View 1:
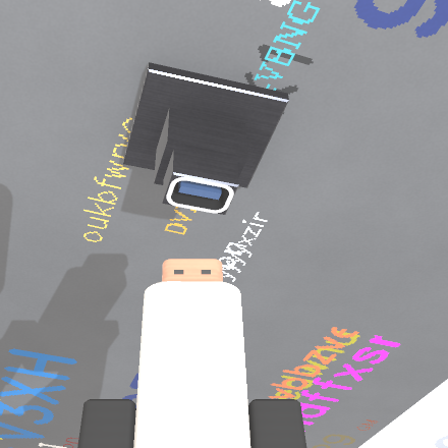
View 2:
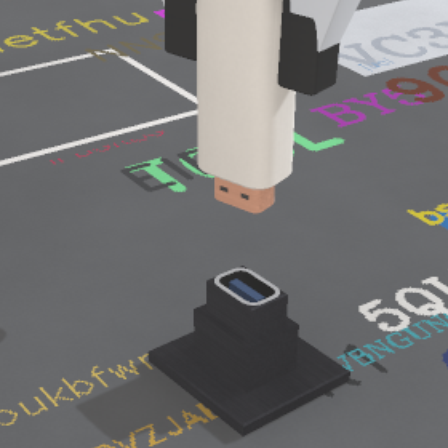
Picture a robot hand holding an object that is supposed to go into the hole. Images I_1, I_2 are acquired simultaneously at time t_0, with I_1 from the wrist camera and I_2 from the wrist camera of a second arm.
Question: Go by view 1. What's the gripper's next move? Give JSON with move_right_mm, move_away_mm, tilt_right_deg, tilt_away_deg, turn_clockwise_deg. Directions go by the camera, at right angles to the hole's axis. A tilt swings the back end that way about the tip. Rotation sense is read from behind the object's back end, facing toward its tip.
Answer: {"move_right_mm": 1.6, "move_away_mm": 0.4, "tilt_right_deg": 0, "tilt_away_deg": -1, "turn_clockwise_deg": 15}

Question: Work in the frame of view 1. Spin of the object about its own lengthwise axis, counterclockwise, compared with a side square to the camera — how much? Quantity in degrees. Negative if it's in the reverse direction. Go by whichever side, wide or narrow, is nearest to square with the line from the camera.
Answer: 0.0
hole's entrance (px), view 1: [199, 195]
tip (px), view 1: [192, 268]
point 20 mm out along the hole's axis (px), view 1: [200, 266]
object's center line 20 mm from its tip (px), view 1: [192, 360]
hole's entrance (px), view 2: [246, 286]
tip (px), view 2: [244, 200]
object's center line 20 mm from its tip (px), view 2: [245, 112]
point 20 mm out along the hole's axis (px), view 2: [249, 206]
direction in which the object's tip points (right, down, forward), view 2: [-0.02, 0.81, 0.59]
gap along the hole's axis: 20.7 mm
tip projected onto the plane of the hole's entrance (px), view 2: [242, 283]
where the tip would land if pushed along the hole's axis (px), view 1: [193, 194]

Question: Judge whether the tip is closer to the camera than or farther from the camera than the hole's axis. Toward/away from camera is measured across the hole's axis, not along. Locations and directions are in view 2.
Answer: farther

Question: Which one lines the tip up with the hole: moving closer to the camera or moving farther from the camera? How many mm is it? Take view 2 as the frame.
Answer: 1.2 mm closer
